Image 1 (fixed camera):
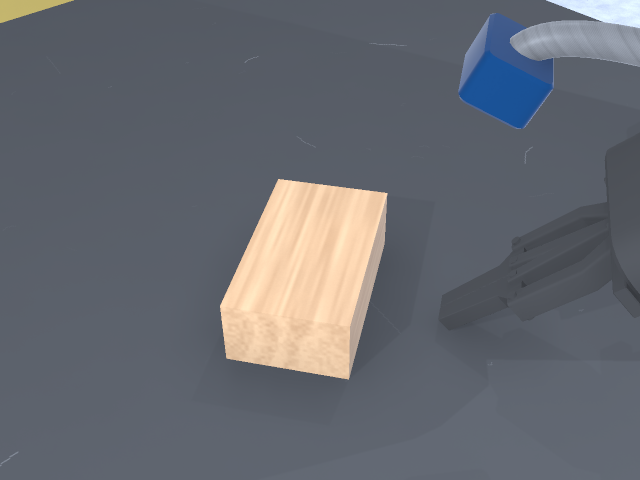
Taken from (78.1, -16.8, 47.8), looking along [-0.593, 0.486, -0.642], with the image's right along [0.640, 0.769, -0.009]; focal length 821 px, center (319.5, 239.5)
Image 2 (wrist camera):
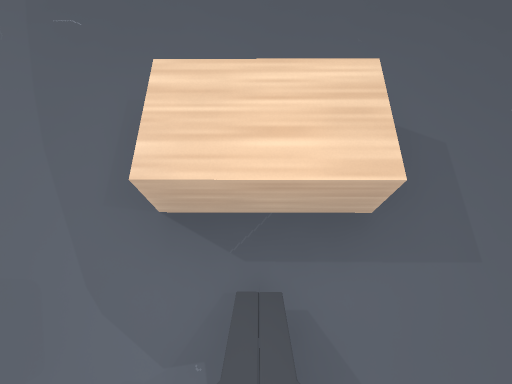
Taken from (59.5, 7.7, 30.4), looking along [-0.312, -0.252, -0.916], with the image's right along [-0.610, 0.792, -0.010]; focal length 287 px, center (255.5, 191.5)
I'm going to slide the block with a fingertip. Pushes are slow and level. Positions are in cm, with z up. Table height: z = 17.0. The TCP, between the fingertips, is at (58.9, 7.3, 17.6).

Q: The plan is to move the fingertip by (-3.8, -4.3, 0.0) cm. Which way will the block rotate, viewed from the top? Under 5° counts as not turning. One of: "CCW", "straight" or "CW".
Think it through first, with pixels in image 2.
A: The push goes from (259, 300) to (236, 179).
In image 2, it goes mostly up.
The center of mass is at (265, 138). Projected to the push's height, it's at (265, 151).
The push's line passes left of the center of mass.
Pushing up, left of the center of mass, turns it clockwise.
Answer: CW
